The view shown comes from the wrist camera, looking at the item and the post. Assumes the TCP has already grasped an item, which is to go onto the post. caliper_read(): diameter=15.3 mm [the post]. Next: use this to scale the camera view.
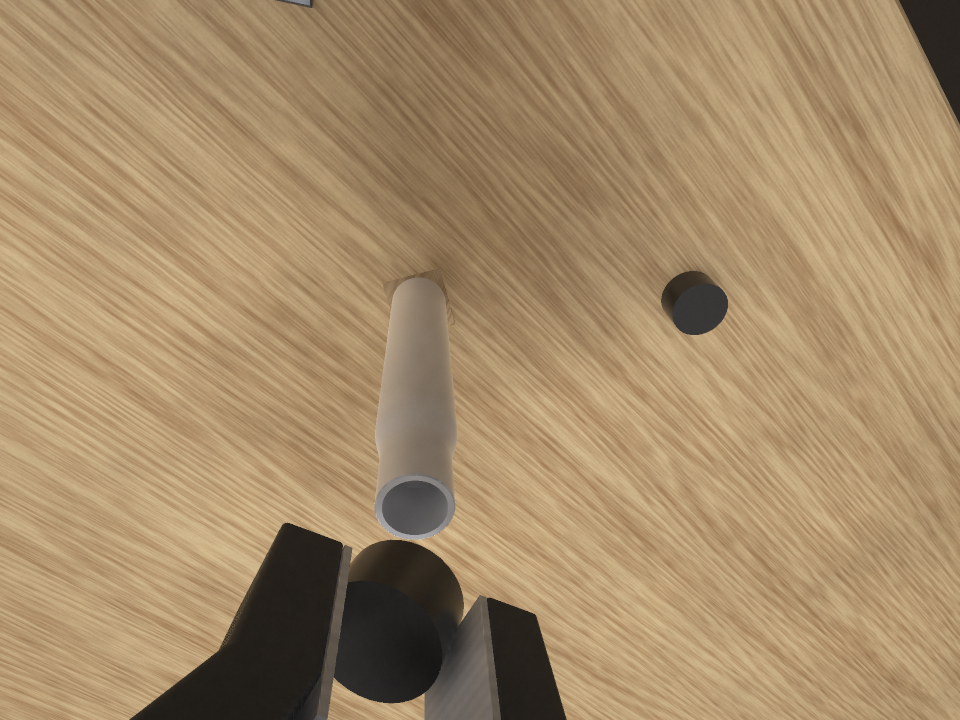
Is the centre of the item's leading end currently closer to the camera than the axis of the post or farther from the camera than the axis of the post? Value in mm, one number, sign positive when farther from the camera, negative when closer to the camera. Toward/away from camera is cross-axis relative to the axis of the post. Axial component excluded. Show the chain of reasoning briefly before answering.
Leading end at (404, 595), post at (415, 508)
Gap along the axis ≈ 21.6 mm
Pushed straight on, it lands at (407, 511)
Its miss has a component of 3.7 px farther from the camera
Scale that way ≈ 4.34 px/mm
Offset = 3.7 / 4.34 = 0.9 mm
So: 0.9

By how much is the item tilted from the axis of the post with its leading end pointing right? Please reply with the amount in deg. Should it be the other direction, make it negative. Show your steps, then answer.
Leading end at (404, 595)
10 mm back along its center line: (380, 634)
If it were straight, that would be at (402, 645)
The difference has a component of 22.1 px left
At about 6.9 px/mm, that's 22.1 / 6.9 = 3.2 mm
Its rear end leans asin(3.2 / 10) = 19° that way, so its leading end points right
So: 19

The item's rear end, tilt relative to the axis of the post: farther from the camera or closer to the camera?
Closer
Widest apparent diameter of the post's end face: 81 px
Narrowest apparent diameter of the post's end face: 66 px
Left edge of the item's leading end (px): (347, 583)
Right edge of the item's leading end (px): (464, 607)
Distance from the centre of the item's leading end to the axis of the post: 1.7 mm
